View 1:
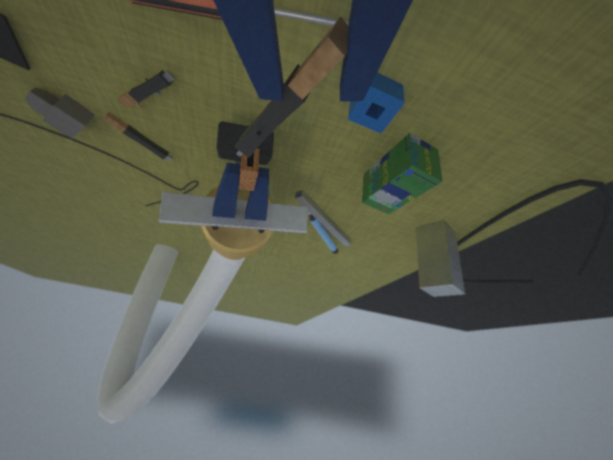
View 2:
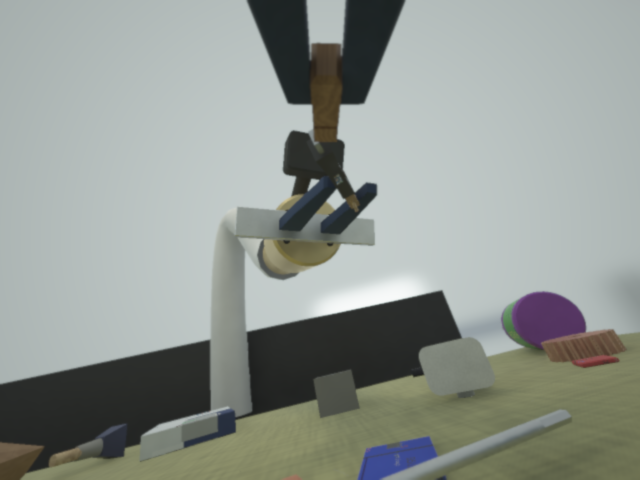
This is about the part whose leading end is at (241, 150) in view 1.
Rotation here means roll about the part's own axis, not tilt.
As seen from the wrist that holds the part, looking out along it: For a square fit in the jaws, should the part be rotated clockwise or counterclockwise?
Counterclockwise

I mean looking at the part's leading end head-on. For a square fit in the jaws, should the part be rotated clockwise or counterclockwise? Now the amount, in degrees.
Clockwise, 24°

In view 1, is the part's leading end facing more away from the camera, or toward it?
Away
